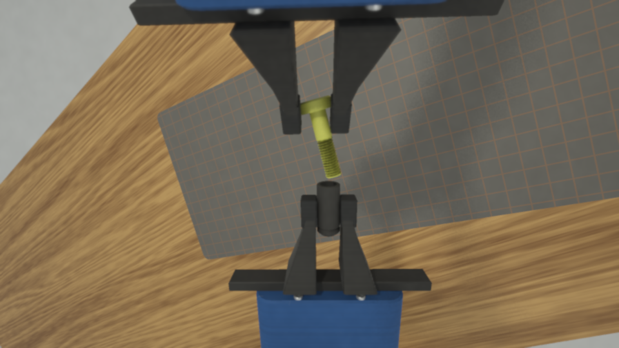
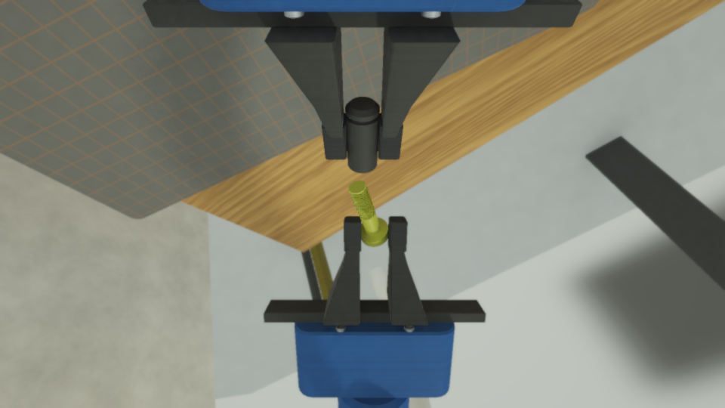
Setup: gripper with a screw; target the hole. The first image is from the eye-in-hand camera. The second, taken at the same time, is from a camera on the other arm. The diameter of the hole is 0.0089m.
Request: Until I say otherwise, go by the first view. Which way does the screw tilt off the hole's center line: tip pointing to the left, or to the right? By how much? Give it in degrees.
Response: right, 14°
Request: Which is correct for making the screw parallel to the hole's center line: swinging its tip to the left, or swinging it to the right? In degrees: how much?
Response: left, 14°
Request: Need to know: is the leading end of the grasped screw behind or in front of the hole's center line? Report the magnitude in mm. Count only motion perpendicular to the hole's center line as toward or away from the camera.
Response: in front, 6.9 mm
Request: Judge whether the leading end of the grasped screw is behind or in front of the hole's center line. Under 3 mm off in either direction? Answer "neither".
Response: in front
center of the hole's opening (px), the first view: (328, 183)
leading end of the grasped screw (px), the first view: (333, 175)
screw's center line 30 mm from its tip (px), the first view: (318, 115)
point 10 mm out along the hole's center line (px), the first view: (328, 165)
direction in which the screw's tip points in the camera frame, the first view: [0.26, 0.93, 0.24]
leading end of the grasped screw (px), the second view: (357, 186)
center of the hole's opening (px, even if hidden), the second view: (362, 163)
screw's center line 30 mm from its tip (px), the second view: (372, 227)
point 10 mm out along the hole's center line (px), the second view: (362, 180)
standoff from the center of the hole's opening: 6.6 mm
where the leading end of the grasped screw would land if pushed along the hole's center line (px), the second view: (356, 175)
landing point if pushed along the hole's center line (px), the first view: (333, 188)
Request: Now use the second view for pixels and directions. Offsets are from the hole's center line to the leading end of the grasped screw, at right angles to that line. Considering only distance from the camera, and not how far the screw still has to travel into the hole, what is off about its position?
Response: It is too close to the camera
